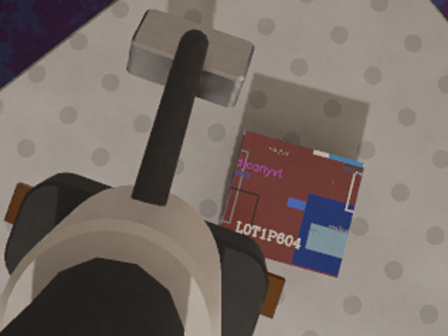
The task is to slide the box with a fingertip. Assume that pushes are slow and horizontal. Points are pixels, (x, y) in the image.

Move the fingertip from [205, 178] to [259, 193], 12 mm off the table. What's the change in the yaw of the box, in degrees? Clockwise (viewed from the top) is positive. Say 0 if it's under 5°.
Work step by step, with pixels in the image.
In the image, it goes mostly right.
The center of mass is at [289, 201].
The push's line passes through the center of mass.
Pushing right, through the center of mass, slides it with almost no turn.
Answer: 0
